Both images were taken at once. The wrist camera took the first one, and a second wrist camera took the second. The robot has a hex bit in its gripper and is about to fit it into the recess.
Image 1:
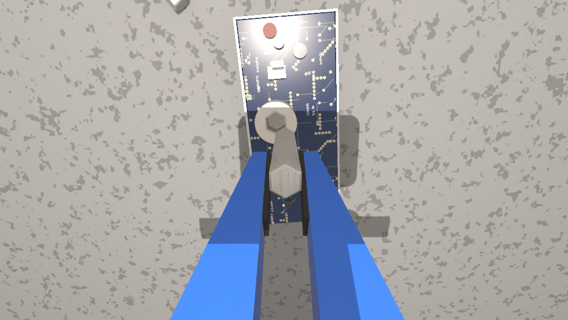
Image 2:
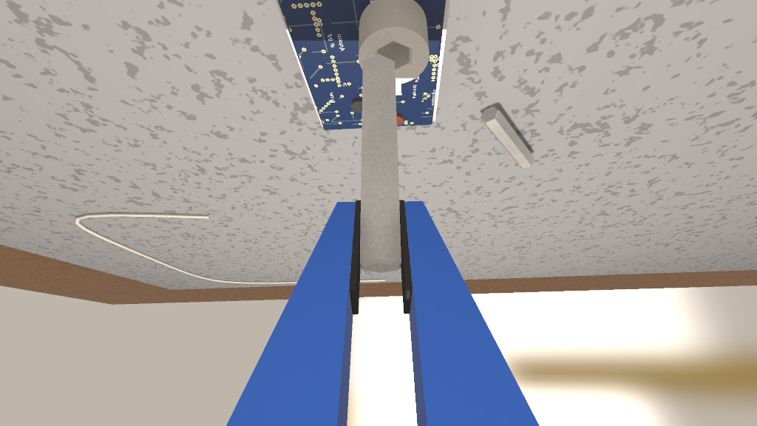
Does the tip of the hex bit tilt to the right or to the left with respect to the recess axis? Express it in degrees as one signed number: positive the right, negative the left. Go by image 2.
0
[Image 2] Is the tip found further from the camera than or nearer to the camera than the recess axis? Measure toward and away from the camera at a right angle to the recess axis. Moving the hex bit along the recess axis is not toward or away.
Nearer
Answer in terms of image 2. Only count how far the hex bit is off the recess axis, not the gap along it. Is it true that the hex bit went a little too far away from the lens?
No
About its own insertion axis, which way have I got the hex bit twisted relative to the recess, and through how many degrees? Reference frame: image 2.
Clockwise, through 4 degrees.
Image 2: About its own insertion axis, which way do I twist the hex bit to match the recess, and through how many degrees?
Counterclockwise, through 4 degrees.
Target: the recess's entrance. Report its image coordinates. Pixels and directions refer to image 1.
[275, 123]
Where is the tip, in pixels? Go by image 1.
[285, 137]
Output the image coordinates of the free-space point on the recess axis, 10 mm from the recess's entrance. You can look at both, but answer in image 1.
[275, 126]
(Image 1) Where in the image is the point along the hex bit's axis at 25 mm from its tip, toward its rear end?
[285, 151]
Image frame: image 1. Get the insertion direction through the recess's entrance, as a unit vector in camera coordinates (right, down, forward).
[-0.01, -0.31, 0.95]
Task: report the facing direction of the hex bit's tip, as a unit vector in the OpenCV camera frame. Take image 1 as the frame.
[-0.01, -0.31, 0.95]
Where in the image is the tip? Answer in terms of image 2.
[378, 67]
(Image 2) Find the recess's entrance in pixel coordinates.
[393, 58]
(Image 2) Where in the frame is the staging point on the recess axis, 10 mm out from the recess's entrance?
[394, 84]
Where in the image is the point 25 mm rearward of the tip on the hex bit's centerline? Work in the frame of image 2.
[379, 144]
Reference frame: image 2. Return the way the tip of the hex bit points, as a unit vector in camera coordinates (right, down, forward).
[-0.01, -0.93, 0.38]
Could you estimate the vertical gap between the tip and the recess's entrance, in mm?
8.8
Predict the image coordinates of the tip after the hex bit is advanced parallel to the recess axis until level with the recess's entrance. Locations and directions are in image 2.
[378, 43]
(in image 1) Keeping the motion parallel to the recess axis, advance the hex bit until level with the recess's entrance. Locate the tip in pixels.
[285, 133]
